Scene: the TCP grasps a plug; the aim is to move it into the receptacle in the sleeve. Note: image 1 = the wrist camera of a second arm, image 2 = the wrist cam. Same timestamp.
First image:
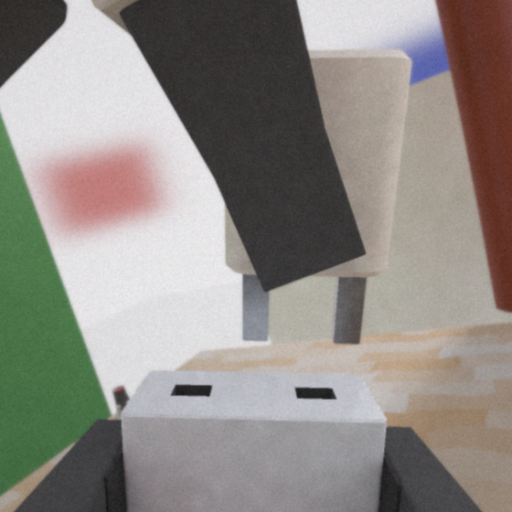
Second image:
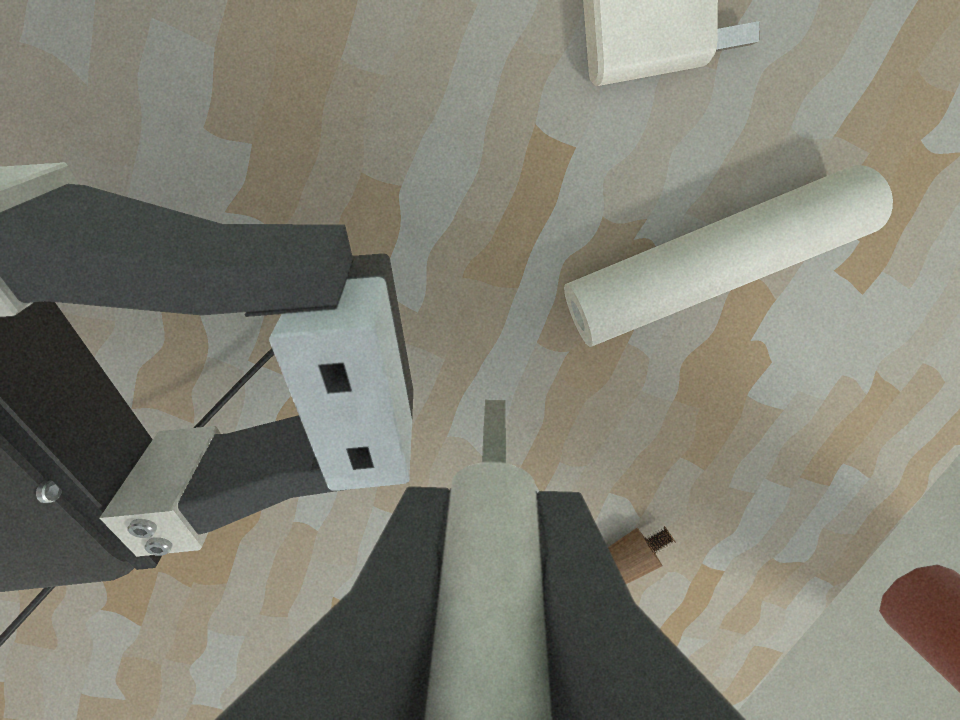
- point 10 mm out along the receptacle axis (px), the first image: x=254, y=338
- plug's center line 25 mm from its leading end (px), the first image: x=305, y=240
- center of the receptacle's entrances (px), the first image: x=253, y=391
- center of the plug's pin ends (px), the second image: x=494, y=447
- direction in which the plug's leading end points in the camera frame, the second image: [0.04, -0.60, 0.80]
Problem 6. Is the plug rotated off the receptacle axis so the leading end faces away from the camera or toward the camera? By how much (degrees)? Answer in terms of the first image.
7° away
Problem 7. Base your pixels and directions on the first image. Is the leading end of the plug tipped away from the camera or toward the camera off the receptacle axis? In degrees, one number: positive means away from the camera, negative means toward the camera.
7
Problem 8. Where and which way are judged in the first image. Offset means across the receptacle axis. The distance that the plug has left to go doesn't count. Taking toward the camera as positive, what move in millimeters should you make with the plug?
29.3 mm
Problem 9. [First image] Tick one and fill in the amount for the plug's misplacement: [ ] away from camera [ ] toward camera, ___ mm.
Away from camera, 29.3 mm
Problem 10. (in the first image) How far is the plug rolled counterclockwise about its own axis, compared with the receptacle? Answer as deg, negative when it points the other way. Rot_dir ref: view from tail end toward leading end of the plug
-2
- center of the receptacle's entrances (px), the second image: x=348, y=421
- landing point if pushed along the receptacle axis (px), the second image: x=494, y=446
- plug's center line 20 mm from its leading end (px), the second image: x=492, y=532
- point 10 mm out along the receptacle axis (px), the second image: x=340, y=460
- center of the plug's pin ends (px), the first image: x=300, y=340
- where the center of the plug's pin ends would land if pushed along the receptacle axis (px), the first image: x=299, y=341
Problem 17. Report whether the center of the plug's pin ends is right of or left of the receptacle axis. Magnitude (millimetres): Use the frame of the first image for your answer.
9.3 mm right
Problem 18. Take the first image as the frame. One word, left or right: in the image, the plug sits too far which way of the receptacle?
right
